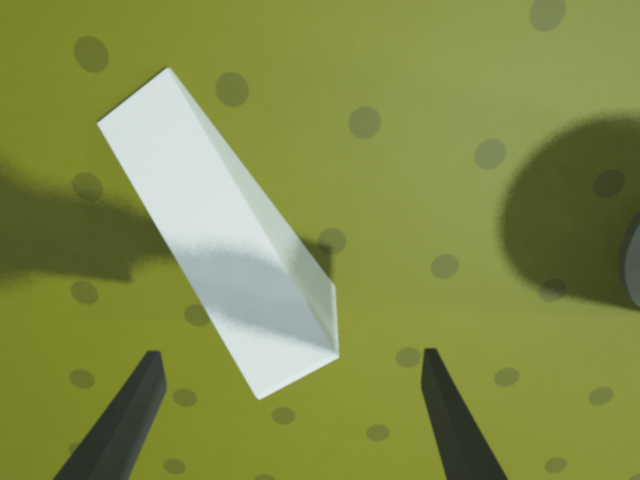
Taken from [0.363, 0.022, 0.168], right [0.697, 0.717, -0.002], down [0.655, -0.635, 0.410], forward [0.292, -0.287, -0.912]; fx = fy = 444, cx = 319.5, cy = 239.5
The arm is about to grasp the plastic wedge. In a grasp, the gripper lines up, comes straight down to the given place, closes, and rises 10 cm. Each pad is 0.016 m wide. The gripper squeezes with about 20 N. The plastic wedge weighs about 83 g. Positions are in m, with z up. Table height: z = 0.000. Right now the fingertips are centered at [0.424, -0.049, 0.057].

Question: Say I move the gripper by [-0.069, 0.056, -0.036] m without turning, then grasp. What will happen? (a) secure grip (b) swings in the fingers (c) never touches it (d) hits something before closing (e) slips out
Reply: c

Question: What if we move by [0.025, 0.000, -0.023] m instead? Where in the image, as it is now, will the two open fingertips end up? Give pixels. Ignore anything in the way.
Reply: [237, 365] and [452, 363]

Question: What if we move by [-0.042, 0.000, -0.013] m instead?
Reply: [71, 264] and [329, 262]

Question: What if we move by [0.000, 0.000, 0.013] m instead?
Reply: [149, 398] and [431, 396]

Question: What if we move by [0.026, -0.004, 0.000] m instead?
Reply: [217, 419] and [461, 417]
